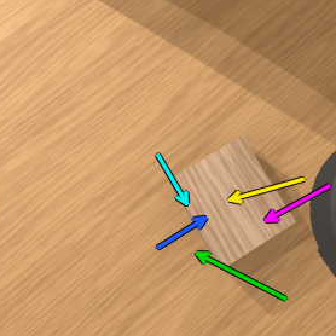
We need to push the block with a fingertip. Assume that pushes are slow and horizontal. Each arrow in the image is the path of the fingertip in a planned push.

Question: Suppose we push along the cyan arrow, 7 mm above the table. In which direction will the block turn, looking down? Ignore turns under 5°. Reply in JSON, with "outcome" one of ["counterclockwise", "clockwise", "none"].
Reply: {"outcome": "counterclockwise"}
